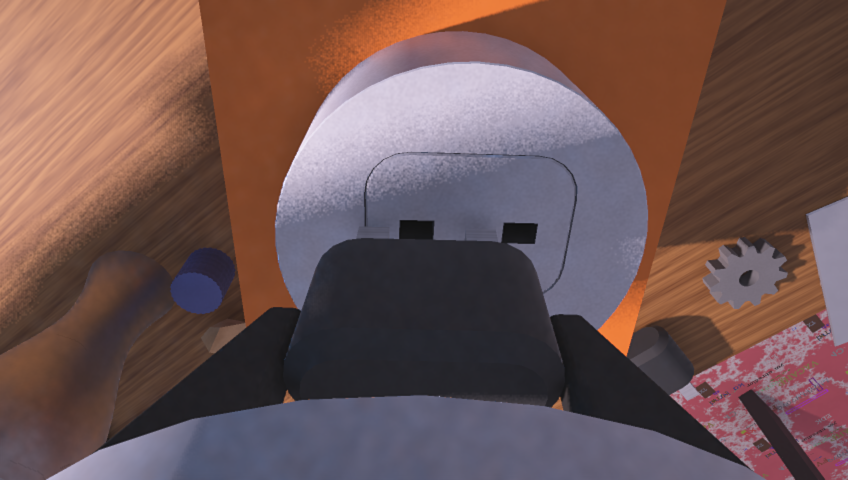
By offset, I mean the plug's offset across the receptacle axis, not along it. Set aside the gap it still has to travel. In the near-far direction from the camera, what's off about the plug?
It's too near the camera.
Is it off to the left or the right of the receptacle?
left
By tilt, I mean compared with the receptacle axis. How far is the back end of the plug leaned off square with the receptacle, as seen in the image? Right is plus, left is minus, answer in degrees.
-2°
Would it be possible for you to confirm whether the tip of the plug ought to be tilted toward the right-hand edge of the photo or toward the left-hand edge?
It ought to be tilted toward the left-hand edge.
